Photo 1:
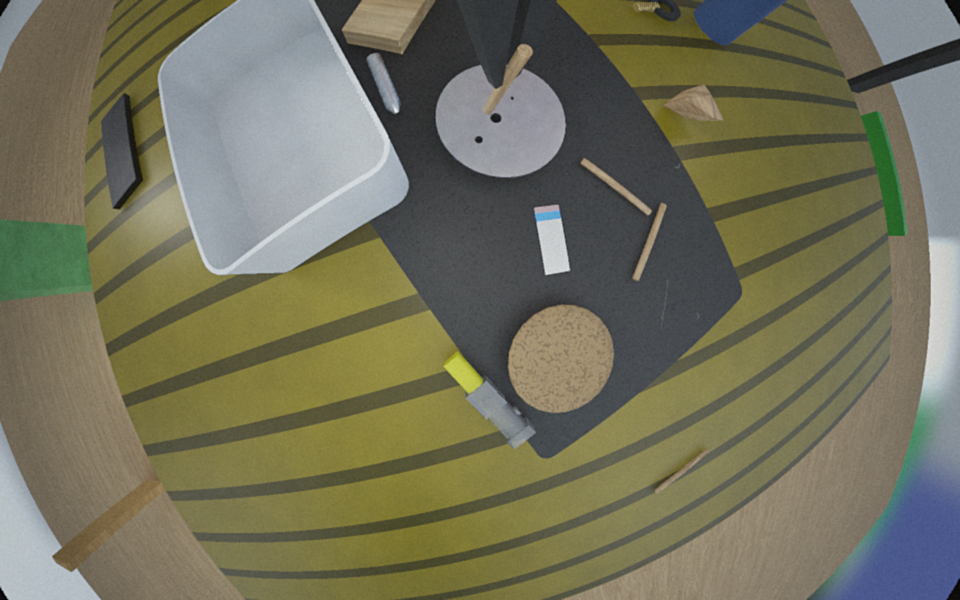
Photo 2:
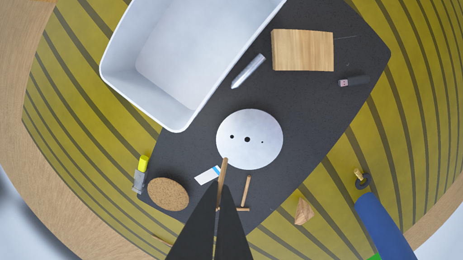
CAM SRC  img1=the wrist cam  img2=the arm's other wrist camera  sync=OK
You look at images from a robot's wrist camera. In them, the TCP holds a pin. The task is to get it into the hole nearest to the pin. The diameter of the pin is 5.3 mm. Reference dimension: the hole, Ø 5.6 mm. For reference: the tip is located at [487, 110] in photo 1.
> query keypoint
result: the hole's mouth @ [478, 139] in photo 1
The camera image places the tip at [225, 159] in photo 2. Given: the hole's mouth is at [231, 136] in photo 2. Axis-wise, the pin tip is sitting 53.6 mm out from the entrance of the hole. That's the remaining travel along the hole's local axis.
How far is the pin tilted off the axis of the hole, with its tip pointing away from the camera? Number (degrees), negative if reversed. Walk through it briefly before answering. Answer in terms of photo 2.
If it were straight, the pin would be seen about 31° from end-on
It's seen about 39° from end-on
Its rear end leans 39 - 31 = 8° farther from the camera, so its tip points closer to the camera
Final answer: -8
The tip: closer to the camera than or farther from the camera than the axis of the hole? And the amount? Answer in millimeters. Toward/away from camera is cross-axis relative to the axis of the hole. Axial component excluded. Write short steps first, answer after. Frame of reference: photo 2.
Photo 2: tip at [225, 159], hole at [231, 136]
Photo 1: tip at [487, 110], hole at [478, 139]
Let g be the gap along the axis, d the offset away from photo 2's camera, and s the offset to the right in photo 2
s ≈ -3.5 mm
In photo 2 it looks 24.0 mm out along the axis: 0.41 g + 0.91 d + 0.02 s = 24.0
In photo 1 it looks 16.4 mm out along the axis: 0.38 g - 0.33 d + 0.87 s = 16.4
Solving: g = 53.3 mm, d = 2.4 mm
Final answer: 2.4 mm farther
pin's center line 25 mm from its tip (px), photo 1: [498, 92]
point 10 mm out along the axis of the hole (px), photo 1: [480, 134]
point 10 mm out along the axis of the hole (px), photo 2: [231, 139]
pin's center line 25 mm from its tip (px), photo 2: [222, 175]
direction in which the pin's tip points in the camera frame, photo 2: [0.11, -0.48, 0.87]
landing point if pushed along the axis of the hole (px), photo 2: [229, 138]
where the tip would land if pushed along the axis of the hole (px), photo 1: [479, 145]
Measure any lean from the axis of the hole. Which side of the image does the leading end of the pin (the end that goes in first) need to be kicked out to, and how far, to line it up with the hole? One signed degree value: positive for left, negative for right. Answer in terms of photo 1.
-6°
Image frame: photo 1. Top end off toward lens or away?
toward
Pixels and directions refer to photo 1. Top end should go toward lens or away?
away
